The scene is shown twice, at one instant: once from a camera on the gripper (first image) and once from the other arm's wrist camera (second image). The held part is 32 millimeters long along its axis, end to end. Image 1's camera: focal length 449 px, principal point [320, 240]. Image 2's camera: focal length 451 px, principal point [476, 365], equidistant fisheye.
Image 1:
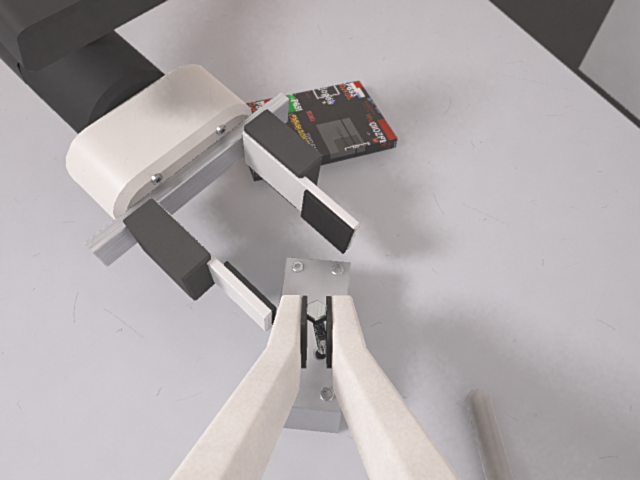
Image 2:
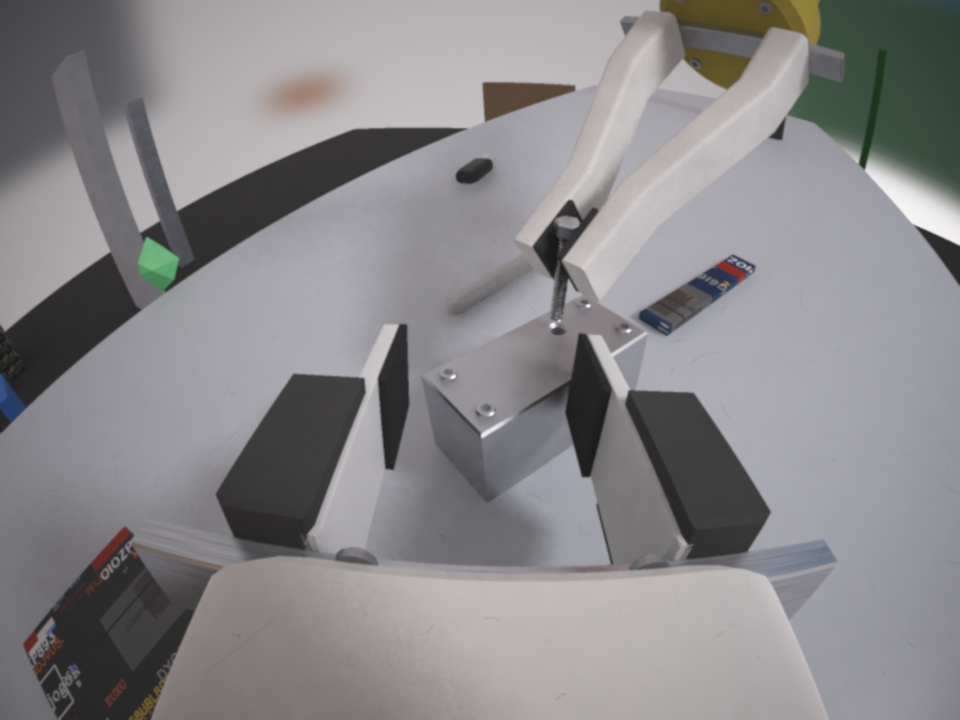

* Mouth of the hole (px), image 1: [321, 353]
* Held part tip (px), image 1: [323, 349]
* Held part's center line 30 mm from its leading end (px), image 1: [316, 312]
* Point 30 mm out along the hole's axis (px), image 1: [322, 317]
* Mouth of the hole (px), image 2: [557, 328]
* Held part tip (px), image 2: [556, 318]
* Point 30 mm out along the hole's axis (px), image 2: [561, 237]
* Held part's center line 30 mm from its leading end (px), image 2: [567, 227]
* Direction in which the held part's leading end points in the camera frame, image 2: [0.00, 0.71, 0.71]
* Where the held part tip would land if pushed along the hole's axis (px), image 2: [555, 327]
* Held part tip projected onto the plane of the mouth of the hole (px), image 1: [323, 352]

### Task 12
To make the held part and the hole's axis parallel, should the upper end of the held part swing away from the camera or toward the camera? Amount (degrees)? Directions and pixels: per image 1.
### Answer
Away, 0.5 deg

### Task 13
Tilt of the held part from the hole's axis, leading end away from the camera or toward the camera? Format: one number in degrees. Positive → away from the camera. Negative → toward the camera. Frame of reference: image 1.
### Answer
0.5

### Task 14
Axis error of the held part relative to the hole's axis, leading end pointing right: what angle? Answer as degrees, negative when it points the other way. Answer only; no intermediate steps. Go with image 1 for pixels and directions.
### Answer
4.8

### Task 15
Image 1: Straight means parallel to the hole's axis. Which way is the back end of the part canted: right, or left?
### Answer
It's canted left.

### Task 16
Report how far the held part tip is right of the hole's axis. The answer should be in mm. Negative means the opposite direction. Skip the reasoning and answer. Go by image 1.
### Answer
1

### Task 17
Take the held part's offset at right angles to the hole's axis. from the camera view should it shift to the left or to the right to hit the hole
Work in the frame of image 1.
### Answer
to the left
